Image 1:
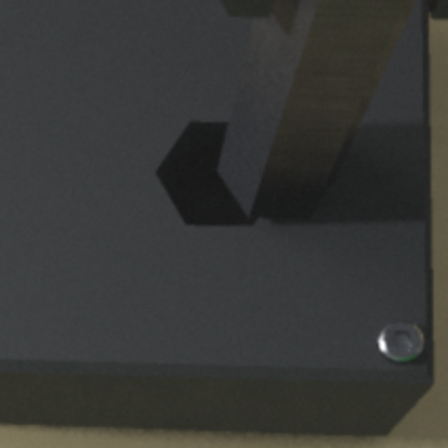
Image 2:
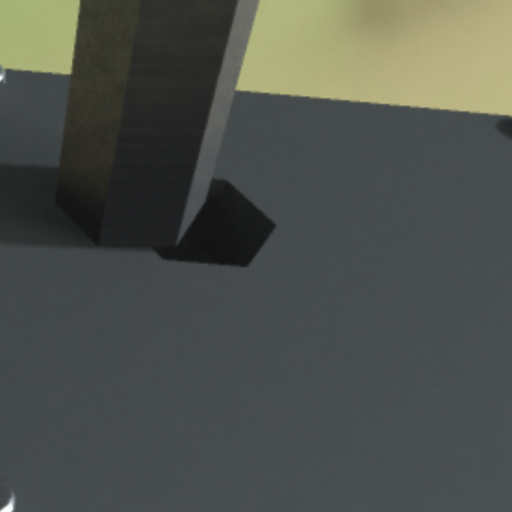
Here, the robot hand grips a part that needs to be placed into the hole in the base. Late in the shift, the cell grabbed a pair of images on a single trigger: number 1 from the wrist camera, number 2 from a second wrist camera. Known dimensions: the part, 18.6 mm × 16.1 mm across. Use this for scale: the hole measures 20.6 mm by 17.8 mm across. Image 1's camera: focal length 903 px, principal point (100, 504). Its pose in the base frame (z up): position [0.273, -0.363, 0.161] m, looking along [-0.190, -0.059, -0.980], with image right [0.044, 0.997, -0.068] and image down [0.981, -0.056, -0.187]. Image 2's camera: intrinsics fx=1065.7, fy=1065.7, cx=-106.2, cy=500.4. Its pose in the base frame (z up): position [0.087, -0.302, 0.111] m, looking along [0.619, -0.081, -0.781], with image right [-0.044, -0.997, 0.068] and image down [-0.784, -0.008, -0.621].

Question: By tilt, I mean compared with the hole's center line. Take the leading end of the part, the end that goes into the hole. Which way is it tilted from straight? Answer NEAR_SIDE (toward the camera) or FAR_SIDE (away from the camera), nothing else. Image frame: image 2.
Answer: FAR_SIDE
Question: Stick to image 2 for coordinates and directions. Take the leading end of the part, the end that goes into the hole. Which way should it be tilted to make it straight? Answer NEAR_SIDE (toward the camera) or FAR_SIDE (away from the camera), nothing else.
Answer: NEAR_SIDE
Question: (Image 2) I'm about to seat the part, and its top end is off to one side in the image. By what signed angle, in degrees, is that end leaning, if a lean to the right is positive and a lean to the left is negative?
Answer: -4°
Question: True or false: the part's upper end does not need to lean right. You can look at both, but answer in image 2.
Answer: false
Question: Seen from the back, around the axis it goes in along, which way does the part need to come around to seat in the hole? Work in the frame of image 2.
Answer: Clockwise
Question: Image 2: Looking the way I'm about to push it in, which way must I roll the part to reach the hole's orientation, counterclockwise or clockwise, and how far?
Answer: Clockwise, 2°.
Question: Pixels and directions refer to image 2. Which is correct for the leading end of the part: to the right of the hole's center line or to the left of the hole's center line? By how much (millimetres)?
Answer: Left, 8.4 mm
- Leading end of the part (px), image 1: (277, 172)
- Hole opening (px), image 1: (220, 173)
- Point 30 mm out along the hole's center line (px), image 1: (235, 40)
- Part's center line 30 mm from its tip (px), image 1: (329, 21)
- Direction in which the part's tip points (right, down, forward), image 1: [-0.02, 0.26, 0.97]
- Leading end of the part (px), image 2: (129, 201)
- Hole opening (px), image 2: (195, 218)
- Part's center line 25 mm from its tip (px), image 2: (167, 12)
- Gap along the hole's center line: 1.2 mm
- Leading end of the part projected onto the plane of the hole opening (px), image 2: (127, 209)
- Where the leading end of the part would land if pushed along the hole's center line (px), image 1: (276, 176)
